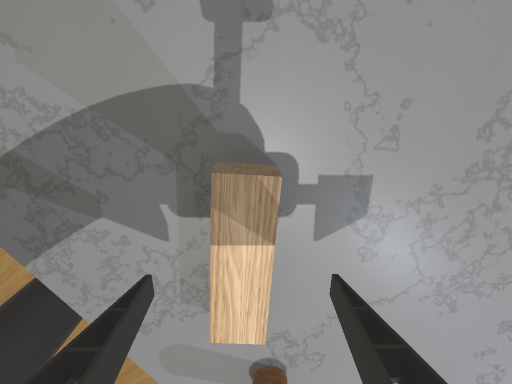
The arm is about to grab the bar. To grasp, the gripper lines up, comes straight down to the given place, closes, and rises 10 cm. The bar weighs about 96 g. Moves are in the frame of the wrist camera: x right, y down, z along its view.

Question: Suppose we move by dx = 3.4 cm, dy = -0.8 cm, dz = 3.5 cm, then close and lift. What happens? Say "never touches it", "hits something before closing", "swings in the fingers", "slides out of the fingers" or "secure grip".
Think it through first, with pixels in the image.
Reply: Open fingertips: [218, 256] and [363, 256]
Their height above the table: 1.2 cm
Way in: a finger hits the bar at [210, 261].
Answer: hits something before closing

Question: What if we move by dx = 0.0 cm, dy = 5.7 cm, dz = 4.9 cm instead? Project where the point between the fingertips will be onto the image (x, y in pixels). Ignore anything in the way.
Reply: [245, 334]

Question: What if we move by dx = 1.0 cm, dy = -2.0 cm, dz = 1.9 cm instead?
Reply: [259, 244]
